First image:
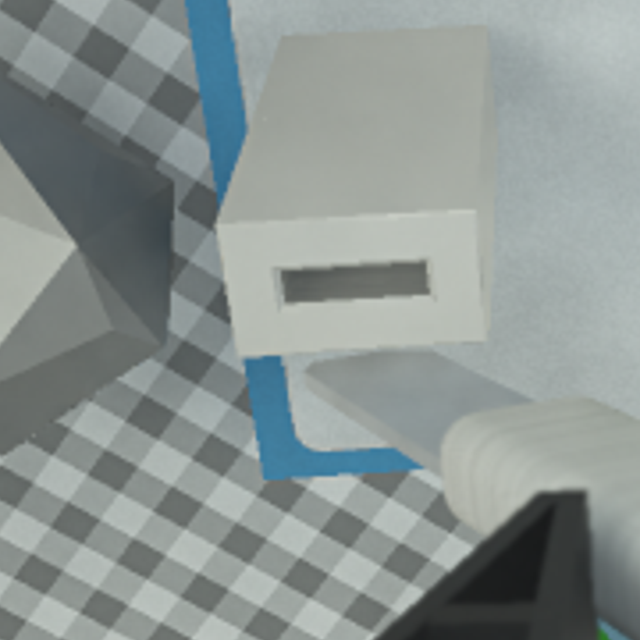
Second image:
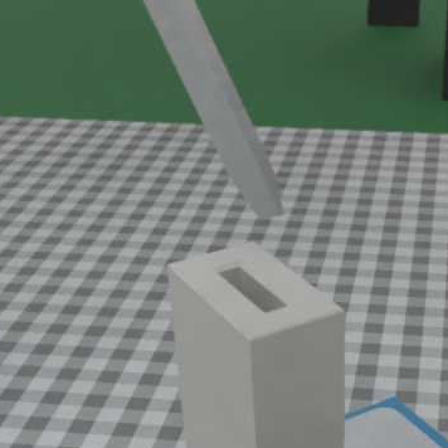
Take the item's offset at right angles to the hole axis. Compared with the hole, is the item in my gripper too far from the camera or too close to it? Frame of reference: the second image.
It's too far from the camera.
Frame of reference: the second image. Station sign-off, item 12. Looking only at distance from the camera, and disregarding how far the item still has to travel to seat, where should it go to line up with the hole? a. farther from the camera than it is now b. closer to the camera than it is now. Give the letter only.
b
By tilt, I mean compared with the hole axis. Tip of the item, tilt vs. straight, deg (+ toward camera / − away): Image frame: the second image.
12°
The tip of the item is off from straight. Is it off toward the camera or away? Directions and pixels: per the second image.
toward
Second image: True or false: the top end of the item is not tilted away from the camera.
False
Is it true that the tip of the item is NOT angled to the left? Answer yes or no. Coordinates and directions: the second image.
yes
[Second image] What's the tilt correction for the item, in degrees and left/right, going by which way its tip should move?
23° left
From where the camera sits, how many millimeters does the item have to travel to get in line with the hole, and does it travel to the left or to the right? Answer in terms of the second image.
3.7 mm, to the left
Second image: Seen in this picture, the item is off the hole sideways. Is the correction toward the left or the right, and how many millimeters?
Toward the left, 3.7 mm
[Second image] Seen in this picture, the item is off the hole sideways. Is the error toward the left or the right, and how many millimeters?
Toward the right, 3.7 mm
